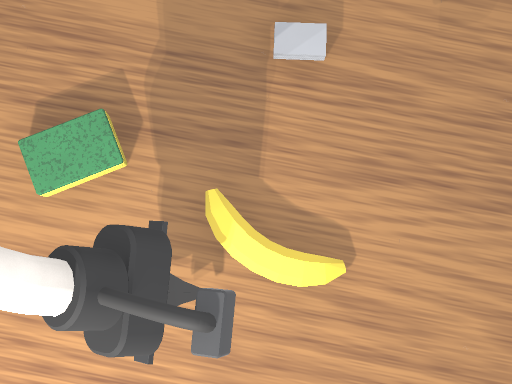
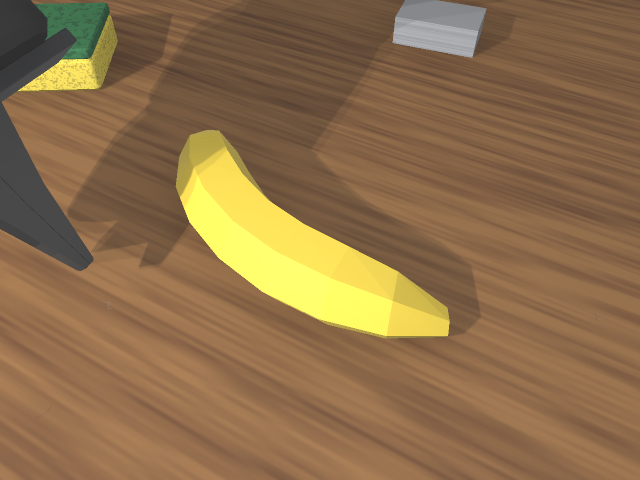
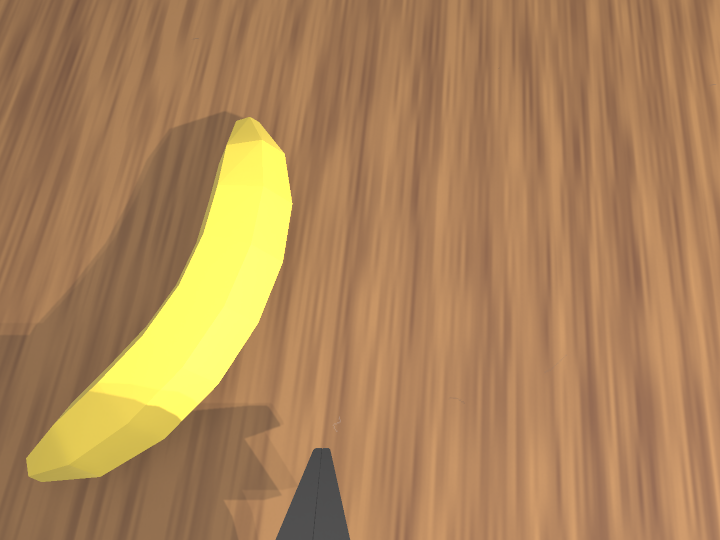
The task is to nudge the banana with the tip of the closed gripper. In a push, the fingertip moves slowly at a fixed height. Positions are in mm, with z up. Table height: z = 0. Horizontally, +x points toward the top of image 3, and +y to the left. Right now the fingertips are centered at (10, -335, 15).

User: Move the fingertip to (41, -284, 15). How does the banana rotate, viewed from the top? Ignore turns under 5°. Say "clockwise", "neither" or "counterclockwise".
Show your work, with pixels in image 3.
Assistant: The push goes from (322, 453) to (172, 353).
In image 3, it goes mostly left.
The center of mass is at (200, 296).
The push's line passes below the center of mass.
Pushing left, below the center of mass, turns it clockwise.
Answer: clockwise

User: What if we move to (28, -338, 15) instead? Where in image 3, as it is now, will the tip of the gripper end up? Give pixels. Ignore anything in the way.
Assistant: (334, 394)

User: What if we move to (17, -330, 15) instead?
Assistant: (307, 429)

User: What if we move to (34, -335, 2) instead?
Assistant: (327, 375)
